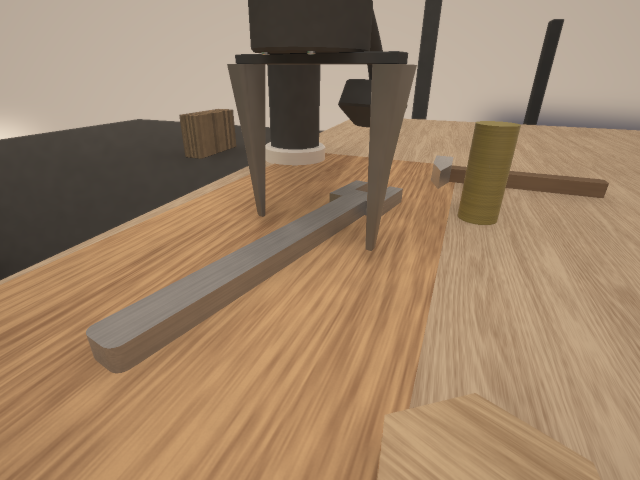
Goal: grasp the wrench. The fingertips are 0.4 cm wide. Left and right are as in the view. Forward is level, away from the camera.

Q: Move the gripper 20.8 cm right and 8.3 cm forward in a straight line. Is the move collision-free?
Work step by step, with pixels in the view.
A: Path of the gripper's tip: [310, 230] to [527, 198]
Height above the table: 1.0 cm to 1.0 cm
After 5.7 cm, a finger hits the wrench at [328, 203].
Answer: No
